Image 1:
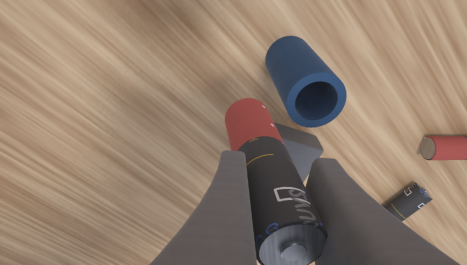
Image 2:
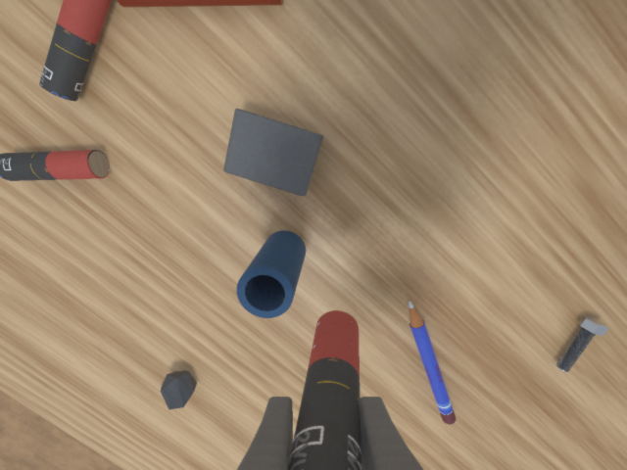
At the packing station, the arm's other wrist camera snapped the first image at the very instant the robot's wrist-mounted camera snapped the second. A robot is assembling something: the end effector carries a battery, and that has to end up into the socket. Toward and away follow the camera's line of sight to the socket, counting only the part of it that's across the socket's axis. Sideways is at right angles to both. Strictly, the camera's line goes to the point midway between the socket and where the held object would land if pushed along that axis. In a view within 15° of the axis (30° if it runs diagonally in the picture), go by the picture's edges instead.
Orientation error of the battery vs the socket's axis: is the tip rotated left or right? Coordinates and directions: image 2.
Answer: right

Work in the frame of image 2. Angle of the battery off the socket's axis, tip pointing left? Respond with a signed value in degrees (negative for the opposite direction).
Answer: -2.8
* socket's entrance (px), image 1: (316, 101)
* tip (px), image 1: (246, 117)
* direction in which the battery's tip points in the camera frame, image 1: [-0.14, -0.52, 0.84]
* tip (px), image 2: (337, 328)
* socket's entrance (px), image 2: (264, 293)
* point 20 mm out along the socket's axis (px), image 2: (254, 315)
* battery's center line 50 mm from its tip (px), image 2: (327, 440)
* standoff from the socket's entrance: 2.31 cm
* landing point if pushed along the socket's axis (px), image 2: (337, 300)
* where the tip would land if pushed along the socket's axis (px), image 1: (240, 93)
